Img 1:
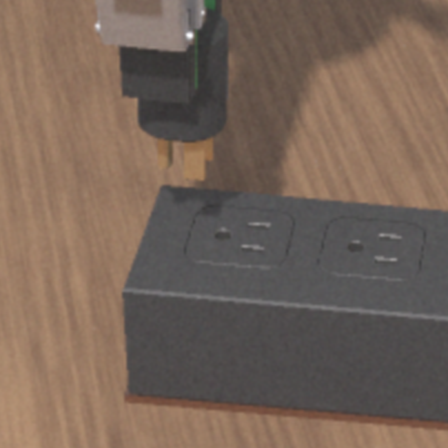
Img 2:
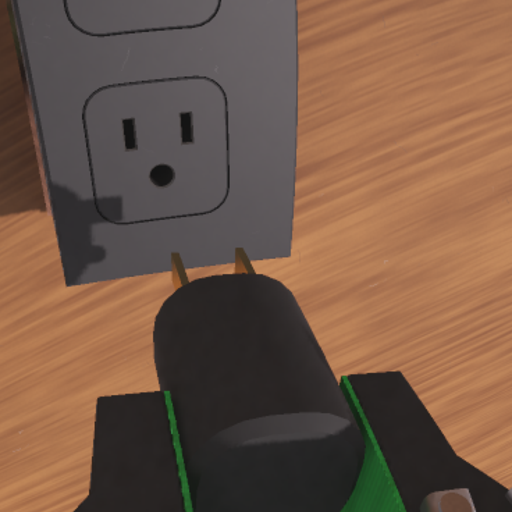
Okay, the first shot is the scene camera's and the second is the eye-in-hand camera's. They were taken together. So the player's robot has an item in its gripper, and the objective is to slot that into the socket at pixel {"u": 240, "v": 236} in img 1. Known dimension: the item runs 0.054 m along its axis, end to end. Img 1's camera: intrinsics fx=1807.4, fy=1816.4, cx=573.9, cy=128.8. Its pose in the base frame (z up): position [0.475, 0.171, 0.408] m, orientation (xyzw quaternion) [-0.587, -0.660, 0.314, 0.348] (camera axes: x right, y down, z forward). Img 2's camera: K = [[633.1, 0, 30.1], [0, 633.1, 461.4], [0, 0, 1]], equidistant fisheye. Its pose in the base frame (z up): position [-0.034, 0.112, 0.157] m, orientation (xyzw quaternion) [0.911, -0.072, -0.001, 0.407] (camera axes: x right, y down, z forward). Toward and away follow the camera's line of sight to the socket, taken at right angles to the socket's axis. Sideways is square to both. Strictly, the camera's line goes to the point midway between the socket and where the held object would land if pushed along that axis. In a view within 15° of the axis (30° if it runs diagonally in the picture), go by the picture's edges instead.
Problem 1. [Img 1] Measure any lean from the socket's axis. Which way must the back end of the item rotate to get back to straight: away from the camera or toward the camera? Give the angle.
Toward the camera, 4°
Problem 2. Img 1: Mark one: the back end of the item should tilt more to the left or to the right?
left
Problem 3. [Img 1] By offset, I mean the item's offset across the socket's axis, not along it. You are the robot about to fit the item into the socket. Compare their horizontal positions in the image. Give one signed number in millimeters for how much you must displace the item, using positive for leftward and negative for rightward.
-18 mm
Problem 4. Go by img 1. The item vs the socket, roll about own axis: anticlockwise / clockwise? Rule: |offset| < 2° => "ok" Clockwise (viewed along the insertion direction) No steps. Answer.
ok
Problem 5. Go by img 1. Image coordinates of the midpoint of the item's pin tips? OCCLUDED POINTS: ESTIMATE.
[183, 167]
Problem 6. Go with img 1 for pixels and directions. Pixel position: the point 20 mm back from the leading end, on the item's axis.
[182, 114]
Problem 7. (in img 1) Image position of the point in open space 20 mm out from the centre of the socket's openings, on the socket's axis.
[239, 188]
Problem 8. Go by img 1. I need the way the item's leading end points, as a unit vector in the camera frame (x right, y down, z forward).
[-0.11, 0.86, 0.50]
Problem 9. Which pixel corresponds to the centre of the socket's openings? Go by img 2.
[160, 152]
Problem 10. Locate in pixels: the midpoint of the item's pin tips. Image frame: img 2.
[206, 284]
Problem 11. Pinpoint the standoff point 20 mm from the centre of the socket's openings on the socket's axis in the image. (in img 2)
[183, 187]
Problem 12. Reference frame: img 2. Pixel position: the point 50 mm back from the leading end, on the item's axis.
[271, 474]
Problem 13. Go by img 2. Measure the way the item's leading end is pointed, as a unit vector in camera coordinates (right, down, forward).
[0.02, -0.74, 0.67]
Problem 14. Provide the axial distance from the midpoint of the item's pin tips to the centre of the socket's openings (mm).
28 mm
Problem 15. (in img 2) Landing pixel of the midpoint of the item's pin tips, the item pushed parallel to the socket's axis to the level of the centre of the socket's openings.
[173, 222]
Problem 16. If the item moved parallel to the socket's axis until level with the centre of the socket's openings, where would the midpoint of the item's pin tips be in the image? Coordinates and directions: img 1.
[185, 235]
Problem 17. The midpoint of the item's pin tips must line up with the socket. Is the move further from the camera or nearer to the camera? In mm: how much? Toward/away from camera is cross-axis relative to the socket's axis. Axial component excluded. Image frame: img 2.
Nearer, 17 mm
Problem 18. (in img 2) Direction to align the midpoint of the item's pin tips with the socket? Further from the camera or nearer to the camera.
Nearer
